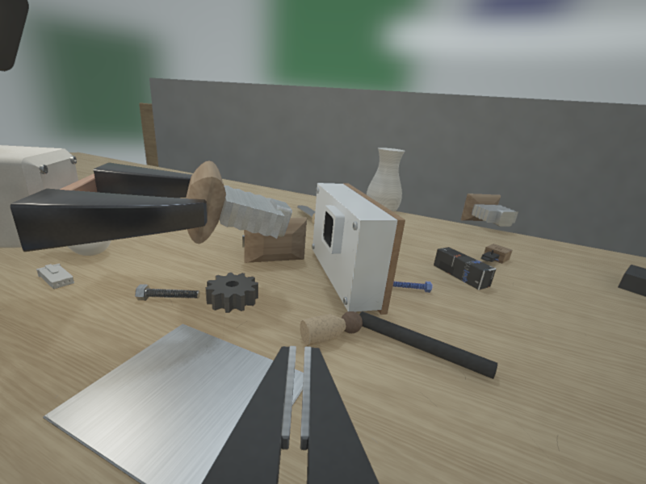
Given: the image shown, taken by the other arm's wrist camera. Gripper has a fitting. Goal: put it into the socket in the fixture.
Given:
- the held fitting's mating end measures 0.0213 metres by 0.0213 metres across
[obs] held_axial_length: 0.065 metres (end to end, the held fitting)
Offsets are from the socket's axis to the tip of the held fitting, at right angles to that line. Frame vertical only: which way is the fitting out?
Toward the top
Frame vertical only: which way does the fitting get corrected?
Toward the bottom
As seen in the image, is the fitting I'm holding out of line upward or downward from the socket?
upward
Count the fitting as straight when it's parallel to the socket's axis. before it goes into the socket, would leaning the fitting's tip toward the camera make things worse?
no
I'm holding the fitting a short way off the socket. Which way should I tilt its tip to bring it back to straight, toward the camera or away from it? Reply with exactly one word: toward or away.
toward
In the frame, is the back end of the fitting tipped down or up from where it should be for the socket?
up
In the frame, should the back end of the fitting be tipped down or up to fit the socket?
down
